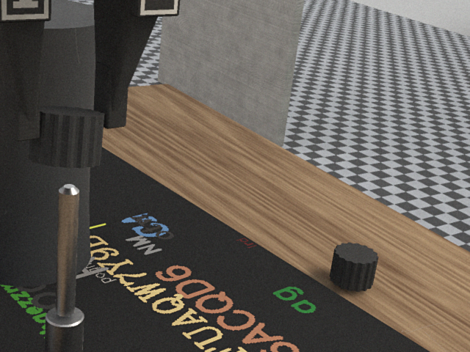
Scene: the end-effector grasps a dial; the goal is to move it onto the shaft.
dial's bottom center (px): [64, 160]
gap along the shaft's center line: 10.1 mm
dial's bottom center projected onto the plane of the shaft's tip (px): [64, 186]
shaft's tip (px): [69, 186]
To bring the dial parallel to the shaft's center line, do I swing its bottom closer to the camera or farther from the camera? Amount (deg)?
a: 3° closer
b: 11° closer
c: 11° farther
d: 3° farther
c
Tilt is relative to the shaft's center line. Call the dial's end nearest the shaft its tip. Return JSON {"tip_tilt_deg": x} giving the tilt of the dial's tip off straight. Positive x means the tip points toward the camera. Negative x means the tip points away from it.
{"tip_tilt_deg": 11}
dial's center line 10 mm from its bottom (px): [66, 133]
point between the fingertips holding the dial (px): [67, 129]
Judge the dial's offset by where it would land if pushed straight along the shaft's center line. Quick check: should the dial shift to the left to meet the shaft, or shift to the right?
It should shift to the right.
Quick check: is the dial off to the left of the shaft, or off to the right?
It's off to the left.
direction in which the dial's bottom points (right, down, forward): [-0.11, 0.98, 0.19]
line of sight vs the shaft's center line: 66°
